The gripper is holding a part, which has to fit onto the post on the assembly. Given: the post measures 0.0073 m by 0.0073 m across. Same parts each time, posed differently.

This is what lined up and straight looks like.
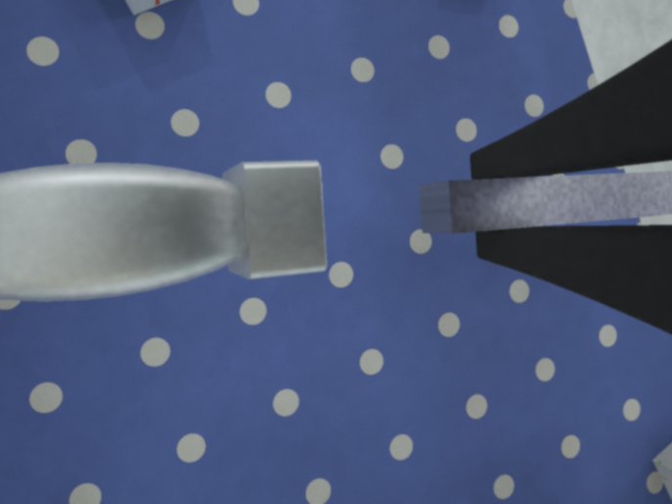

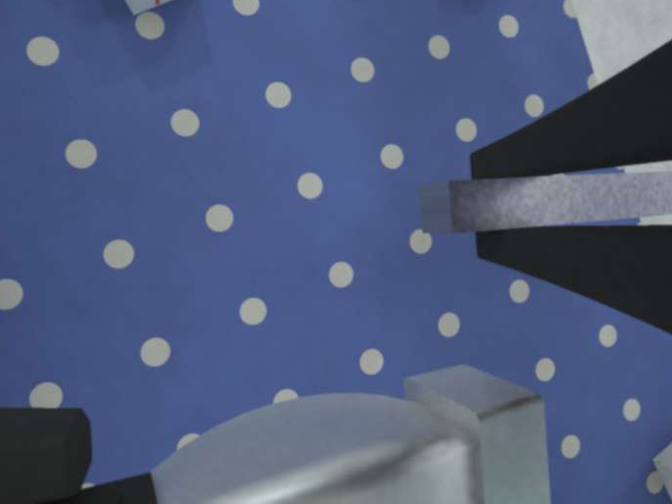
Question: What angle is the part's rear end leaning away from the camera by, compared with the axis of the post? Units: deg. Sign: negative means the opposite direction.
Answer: -2.7
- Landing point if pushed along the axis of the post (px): (506, 430)

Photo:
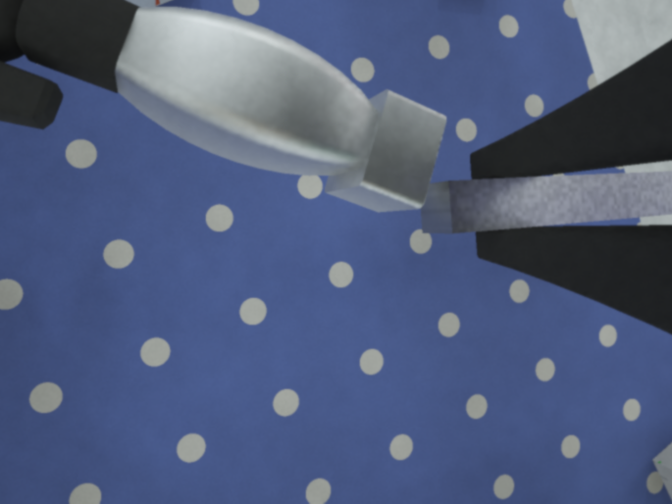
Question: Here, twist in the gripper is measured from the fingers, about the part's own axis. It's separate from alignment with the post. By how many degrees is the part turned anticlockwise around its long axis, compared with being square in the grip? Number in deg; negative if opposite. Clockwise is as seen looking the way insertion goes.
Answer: 0.0
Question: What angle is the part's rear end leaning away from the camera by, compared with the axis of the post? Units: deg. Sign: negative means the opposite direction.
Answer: 2.8
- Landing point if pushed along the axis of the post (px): (429, 167)

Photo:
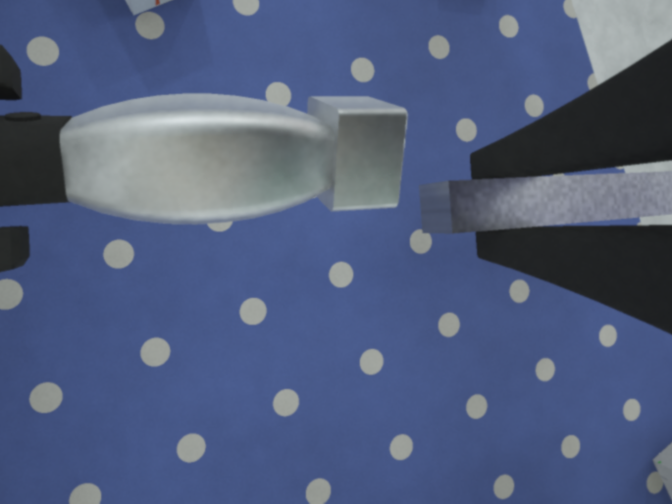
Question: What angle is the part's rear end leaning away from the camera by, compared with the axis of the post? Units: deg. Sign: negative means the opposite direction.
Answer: 4.2
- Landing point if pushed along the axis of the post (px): (427, 148)

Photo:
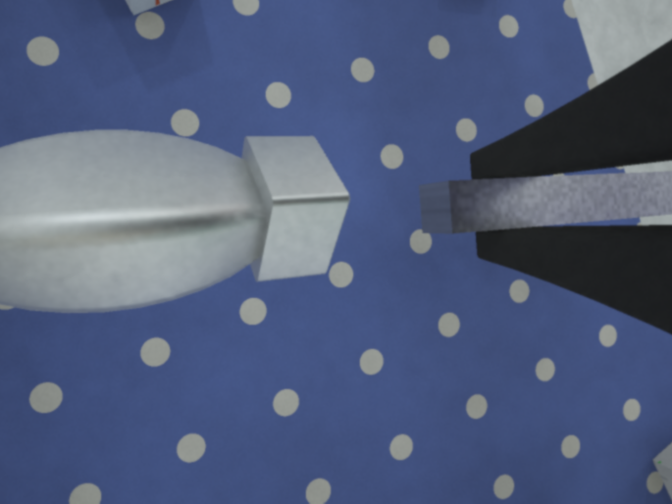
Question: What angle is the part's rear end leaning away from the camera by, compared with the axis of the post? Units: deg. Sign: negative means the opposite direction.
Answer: -1.3
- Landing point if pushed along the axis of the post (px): (437, 197)

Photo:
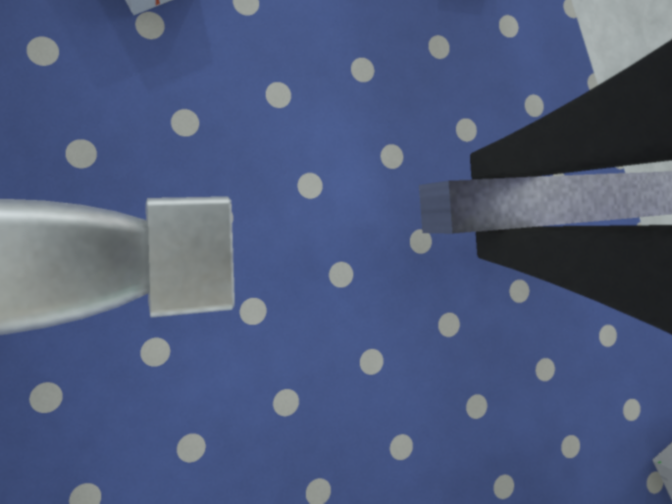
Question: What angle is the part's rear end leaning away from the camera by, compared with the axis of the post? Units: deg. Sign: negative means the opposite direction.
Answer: 1.2
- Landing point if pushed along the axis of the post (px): (424, 233)

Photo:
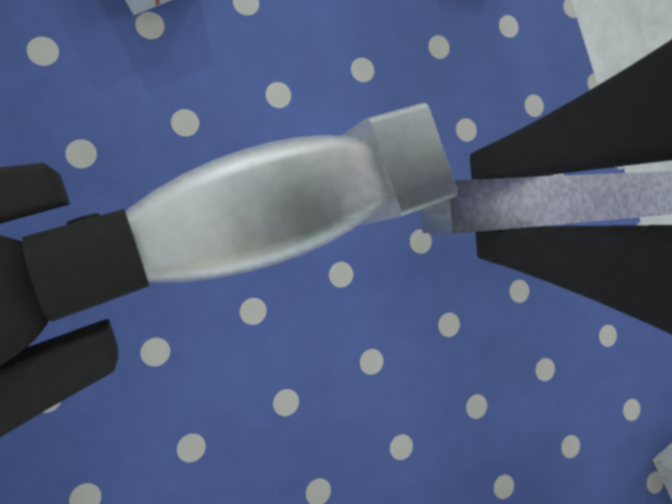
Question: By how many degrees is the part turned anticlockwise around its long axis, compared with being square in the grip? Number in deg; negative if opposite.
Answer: 6.7
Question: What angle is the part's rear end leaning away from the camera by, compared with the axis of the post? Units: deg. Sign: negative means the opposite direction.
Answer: -1.2
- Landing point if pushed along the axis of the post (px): (428, 158)
